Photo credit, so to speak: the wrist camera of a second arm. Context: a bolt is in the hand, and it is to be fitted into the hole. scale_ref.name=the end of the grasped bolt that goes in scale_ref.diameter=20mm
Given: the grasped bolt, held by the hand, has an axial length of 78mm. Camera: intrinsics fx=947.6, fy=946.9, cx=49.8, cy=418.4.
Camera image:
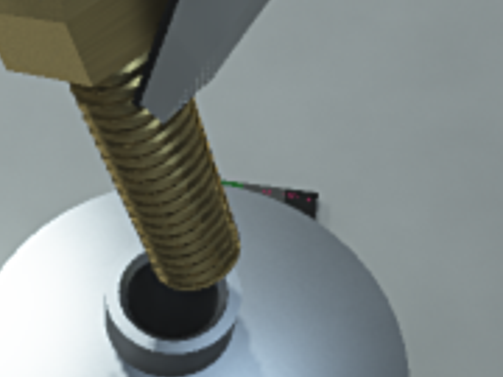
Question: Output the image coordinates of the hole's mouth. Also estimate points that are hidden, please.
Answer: [173, 292]

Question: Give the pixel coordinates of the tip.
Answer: [197, 255]

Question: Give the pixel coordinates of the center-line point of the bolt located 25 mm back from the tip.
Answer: [165, 175]

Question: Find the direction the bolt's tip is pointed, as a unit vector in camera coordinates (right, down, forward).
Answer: [0.37, 0.48, 0.79]

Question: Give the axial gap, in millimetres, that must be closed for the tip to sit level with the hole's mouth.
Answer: 13.6 mm

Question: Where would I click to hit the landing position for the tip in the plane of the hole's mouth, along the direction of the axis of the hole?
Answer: [191, 286]

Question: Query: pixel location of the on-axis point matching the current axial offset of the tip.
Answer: [177, 261]

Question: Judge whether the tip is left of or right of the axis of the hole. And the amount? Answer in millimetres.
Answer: 3.9 mm right

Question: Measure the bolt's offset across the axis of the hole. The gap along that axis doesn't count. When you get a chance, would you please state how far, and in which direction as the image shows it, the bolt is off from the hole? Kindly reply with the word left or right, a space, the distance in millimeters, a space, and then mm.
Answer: right 3.9 mm

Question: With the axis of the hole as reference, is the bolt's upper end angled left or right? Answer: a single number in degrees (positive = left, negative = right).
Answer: +20.2

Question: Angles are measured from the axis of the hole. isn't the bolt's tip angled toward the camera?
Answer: yes

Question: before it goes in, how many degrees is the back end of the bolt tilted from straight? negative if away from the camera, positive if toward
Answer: -5.8°

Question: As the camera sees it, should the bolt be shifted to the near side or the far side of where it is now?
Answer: the near side

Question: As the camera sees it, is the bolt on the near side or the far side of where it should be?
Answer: the far side
